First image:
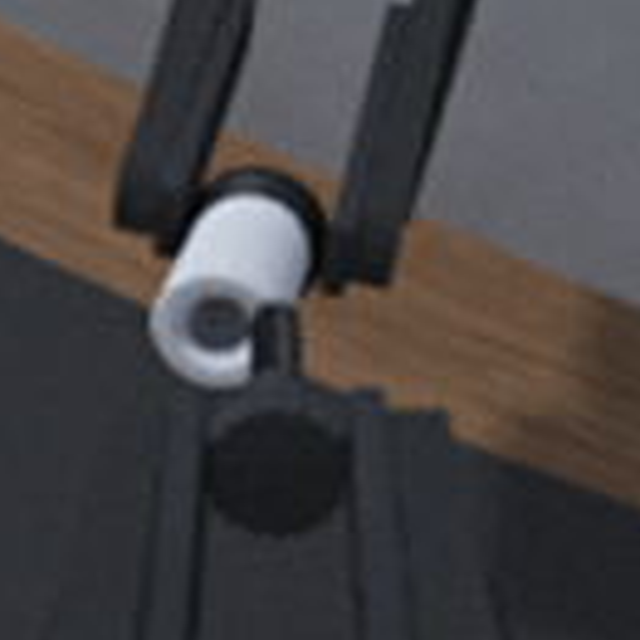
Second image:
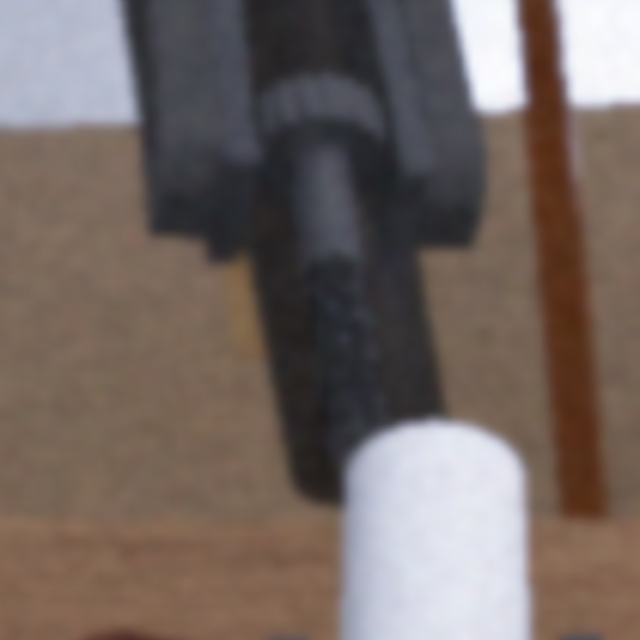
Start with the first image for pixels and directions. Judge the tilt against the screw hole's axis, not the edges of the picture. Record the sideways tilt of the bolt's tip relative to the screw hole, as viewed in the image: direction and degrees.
Left, 7°
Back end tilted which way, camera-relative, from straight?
Toward the camera.
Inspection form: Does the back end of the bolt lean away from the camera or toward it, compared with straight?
The back end leans 5° toward the camera.
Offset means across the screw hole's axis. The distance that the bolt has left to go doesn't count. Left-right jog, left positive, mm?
4.1 mm
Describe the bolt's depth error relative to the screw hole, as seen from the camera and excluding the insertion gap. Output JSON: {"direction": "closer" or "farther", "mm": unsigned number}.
{"direction": "closer", "mm": 2.9}
